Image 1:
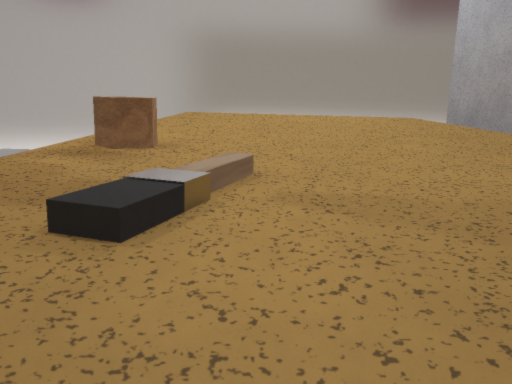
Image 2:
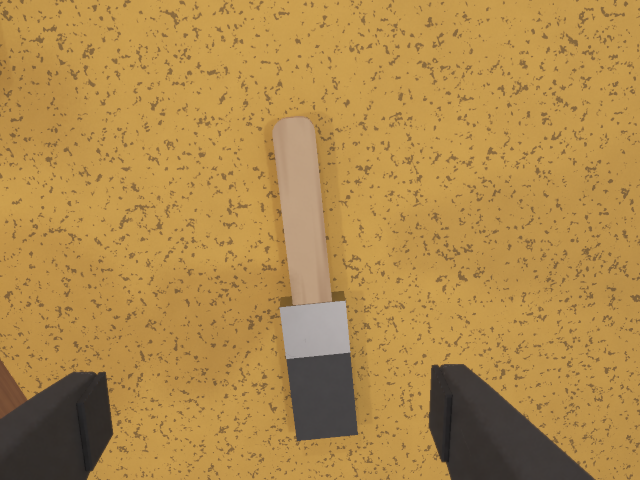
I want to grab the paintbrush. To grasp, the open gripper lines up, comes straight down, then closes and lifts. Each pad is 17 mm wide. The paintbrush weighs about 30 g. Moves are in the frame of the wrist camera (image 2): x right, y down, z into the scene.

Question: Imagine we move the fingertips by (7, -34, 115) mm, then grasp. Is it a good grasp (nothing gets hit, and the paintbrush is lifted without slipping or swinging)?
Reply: Yes
